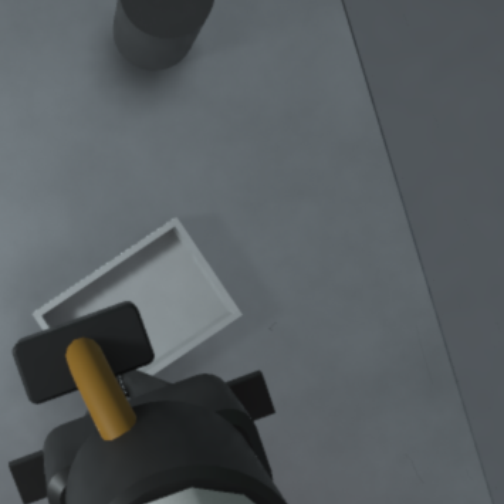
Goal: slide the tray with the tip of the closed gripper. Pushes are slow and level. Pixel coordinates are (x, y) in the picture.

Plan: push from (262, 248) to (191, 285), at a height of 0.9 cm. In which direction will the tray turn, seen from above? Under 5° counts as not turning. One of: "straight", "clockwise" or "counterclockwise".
straight
